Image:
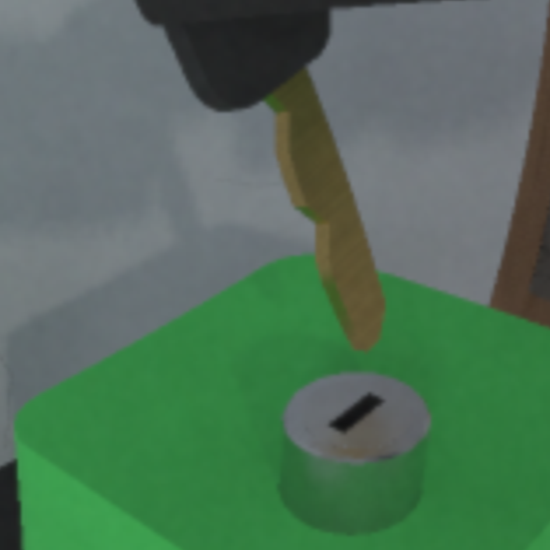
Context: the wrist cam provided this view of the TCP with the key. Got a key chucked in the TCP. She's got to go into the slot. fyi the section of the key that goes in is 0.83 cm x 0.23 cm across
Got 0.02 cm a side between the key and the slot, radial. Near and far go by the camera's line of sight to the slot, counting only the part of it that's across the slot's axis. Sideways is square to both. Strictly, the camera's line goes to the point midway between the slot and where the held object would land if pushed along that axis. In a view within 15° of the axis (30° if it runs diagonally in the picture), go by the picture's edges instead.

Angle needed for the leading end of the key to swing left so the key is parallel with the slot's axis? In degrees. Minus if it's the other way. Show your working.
Leading end at (366, 345)
30 mm back along its center line: (289, 107)
If it were straight, that would be at (360, 93)
The difference has a component of 72.3 px left
At about 8.29 px/mm, that's 72.3 / 8.29 = 8.7 mm
Its tail end leans asin(8.7 / 30) = 17° that way, so its leading end points right
Final answer: 17
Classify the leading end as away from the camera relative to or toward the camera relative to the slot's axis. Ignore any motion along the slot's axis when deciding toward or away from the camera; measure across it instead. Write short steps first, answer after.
Leading end at (366, 345), slot at (356, 412)
Gap along the axis ≈ 4.7 mm
Pushed straight in, it lands at (365, 380)
Its miss has a component of 32.8 px away from the camera
Scale that way ≈ 4.56 px/mm
Offset = 32.8 / 4.56 = 7.2 mm
Final answer: away
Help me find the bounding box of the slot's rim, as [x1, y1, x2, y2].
[326, 392, 386, 434]
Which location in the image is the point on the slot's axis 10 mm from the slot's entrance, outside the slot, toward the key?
(360, 334)
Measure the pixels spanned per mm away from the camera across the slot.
4.8
